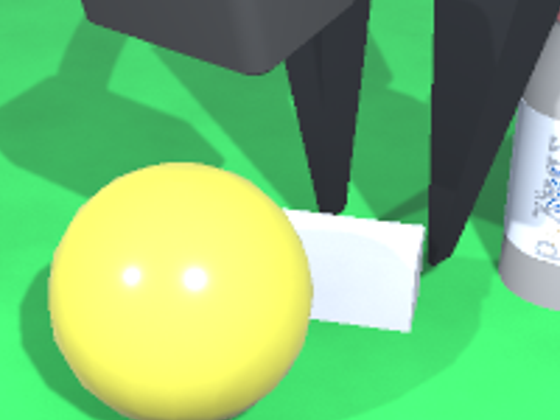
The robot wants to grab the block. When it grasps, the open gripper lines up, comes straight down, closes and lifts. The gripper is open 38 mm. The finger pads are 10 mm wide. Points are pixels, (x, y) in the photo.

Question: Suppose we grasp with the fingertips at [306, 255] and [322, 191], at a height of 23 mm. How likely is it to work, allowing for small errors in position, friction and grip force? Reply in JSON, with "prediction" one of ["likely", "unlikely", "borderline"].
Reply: {"prediction": "borderline"}
